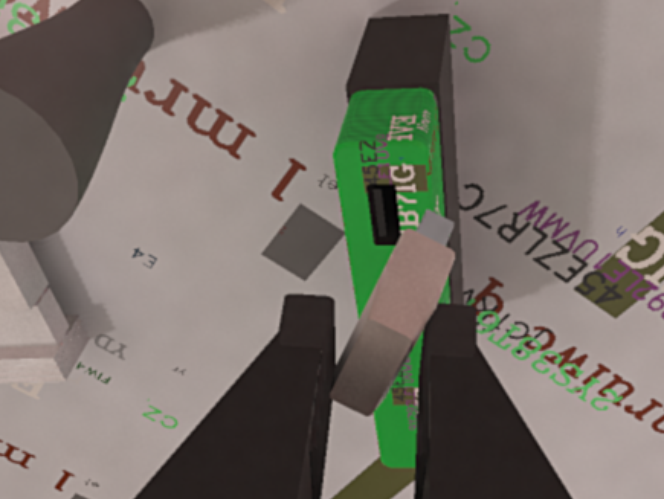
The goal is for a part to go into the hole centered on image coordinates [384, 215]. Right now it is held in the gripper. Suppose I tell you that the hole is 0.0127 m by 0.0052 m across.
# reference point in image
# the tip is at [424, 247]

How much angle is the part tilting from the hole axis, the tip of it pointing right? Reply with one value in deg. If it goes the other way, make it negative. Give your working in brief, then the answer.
Tip at [424, 247]
30 mm back along its center line: [370, 365]
If it were straight, that would be at [405, 391]
The difference has a component of 38.3 px left
At about 8.45 px/mm, that's 38.3 / 8.45 = 4.5 mm
Its tail end leans asin(4.5 / 30) = 9° that way, so its tip points right
=> +9
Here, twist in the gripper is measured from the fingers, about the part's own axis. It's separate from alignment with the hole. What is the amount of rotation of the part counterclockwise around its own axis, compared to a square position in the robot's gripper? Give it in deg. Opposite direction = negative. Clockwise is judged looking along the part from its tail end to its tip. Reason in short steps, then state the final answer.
Across its tip, its midline runs from [410, 240] to [438, 254]
Square in the fingers, that would run from [409, 245] to [439, 250]
So it's rolled about 20° clockwise
=> -20
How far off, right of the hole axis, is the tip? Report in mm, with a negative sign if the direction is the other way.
+7.1
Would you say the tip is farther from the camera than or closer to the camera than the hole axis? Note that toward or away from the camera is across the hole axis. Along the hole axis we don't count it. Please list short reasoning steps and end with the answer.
Tip at [424, 247], hole at [384, 215]
Gap along the axis ≈ 23.3 mm
Pushed straight in, it lands at [434, 167]
Its miss has a component of 55.9 px closer to the camera
Scale that way ≈ 5.07 px/mm
Offset = 55.9 / 5.07 = 11.0 mm
=> Closer
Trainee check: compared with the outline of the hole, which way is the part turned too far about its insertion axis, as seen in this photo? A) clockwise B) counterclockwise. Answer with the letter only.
A
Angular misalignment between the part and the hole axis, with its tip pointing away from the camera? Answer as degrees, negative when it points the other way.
+5
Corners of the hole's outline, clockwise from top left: [365, 184], [395, 183], [402, 245], [374, 245]
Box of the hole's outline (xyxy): [365, 183, 402, 245]
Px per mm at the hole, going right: 5.7
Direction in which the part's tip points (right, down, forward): [0.23, -0.55, 0.80]
